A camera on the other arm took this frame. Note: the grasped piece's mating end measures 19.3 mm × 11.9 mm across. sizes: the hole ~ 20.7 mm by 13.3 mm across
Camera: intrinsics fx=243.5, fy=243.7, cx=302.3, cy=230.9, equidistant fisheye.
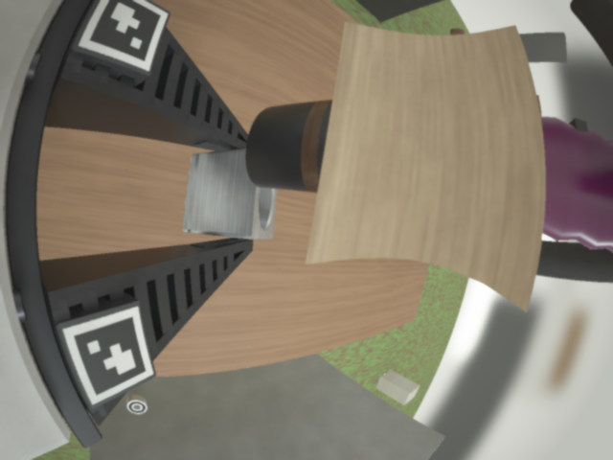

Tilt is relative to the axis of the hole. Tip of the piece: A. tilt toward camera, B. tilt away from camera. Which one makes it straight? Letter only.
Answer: A
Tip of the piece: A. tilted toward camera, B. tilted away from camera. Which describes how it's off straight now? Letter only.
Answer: B
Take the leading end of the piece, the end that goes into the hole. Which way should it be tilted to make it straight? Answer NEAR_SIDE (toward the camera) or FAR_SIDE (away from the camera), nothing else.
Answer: NEAR_SIDE
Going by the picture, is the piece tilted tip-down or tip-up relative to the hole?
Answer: tip-up
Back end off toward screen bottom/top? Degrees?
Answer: Toward screen bottom, 2°
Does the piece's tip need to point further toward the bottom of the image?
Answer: Yes
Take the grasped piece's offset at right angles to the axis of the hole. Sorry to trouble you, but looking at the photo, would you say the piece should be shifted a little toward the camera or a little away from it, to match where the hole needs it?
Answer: away
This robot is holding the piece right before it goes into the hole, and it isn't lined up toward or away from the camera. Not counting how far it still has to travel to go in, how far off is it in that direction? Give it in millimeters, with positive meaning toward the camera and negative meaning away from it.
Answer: +23.4 mm
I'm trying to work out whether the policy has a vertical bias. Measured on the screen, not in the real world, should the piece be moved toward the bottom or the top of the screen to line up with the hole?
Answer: Bottom
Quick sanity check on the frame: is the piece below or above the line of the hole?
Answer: Above
